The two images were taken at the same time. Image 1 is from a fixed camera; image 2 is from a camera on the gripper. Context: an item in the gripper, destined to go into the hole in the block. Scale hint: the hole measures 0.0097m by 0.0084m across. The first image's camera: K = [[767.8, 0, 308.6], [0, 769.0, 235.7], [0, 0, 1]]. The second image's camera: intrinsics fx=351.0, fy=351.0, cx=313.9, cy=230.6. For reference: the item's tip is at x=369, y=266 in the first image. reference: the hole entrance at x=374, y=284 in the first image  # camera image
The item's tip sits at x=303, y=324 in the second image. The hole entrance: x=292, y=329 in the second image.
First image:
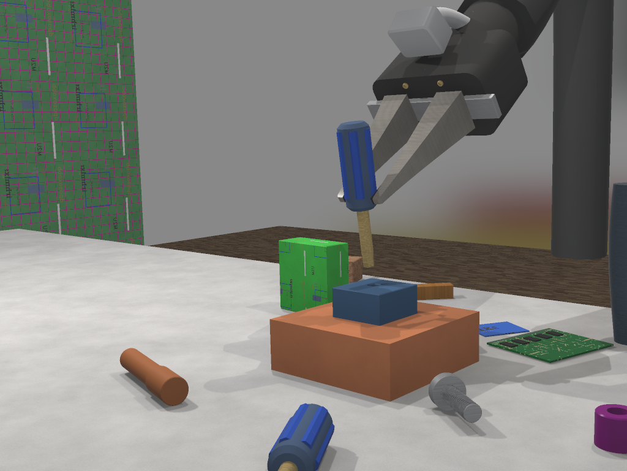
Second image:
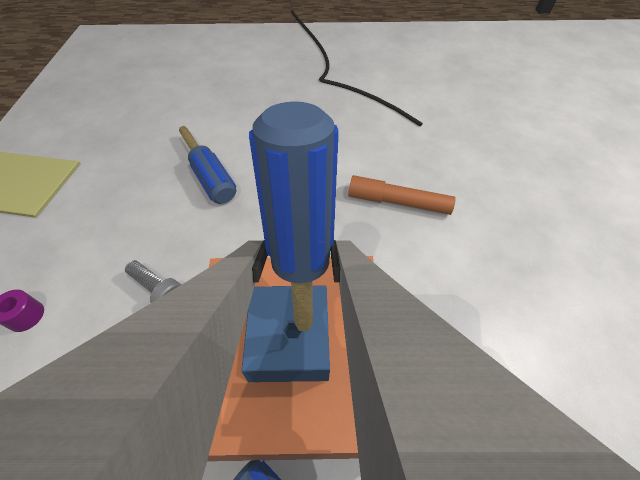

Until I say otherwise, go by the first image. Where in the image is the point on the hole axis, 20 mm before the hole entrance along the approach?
x=373, y=258

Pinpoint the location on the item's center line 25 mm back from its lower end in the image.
x=365, y=235

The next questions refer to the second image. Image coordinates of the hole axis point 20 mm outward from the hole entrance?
x=290, y=314

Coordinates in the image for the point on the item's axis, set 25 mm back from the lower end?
x=302, y=294

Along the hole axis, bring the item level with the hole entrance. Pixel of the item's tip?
x=304, y=333

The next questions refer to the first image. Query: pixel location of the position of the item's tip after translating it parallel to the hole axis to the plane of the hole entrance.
x=369, y=283

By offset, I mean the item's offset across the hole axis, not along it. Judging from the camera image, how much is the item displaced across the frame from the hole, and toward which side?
4 mm toward the left

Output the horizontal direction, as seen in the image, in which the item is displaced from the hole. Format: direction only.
left

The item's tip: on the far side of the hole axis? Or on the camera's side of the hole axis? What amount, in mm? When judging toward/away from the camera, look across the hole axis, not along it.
6 mm to the far side

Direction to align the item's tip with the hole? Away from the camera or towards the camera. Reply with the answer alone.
towards

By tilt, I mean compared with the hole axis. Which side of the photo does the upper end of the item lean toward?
The left.

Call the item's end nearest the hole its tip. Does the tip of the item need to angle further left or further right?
Further left

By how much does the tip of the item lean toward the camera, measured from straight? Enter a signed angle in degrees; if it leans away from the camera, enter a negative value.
-8°

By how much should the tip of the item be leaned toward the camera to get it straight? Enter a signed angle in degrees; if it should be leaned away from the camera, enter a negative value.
8°

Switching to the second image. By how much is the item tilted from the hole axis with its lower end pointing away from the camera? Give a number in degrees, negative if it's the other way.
-9

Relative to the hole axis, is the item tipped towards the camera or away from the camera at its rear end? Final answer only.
away
